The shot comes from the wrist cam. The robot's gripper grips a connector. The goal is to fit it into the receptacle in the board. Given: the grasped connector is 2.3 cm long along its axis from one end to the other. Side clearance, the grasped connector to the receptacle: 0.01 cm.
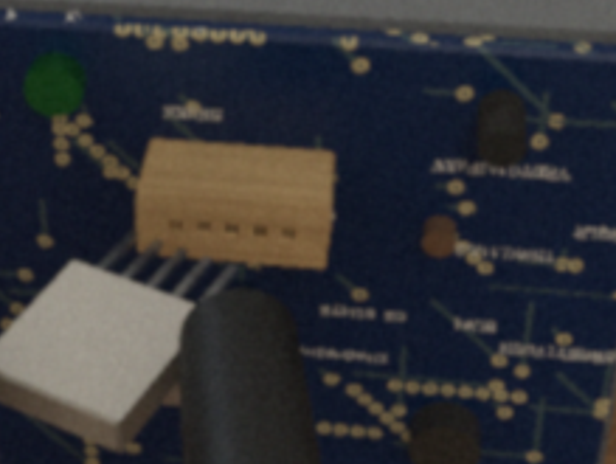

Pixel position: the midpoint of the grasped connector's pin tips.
(183, 251)
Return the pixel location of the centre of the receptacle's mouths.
(231, 230)
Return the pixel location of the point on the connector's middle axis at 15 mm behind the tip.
(96, 351)
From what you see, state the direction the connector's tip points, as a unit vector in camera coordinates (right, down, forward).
[0.54, -0.51, 0.67]
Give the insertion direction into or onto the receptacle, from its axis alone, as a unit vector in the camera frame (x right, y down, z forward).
[0.19, -0.57, 0.80]
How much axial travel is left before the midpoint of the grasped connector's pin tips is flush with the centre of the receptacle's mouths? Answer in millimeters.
3.2 mm
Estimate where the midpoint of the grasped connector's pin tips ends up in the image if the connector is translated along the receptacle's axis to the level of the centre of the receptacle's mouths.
(188, 229)
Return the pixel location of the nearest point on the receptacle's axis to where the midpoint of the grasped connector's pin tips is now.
(227, 252)
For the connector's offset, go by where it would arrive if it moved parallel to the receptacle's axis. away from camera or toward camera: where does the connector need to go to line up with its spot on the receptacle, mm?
toward camera, 0.9 mm
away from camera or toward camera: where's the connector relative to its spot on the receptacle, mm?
away from camera, 0.9 mm
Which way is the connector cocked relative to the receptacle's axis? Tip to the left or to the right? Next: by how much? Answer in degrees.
21 degrees right
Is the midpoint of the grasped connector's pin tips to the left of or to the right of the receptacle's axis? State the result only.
Left
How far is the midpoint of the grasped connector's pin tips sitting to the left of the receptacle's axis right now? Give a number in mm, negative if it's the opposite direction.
3.8
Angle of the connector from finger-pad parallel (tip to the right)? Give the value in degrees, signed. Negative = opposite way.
31
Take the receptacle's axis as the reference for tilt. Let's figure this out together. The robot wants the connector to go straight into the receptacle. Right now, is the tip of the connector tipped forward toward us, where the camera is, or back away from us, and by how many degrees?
Forward toward us, 4 degrees.
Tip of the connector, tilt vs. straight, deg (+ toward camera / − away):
4°
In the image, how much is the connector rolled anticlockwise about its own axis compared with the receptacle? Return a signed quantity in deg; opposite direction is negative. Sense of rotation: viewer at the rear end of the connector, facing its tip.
0
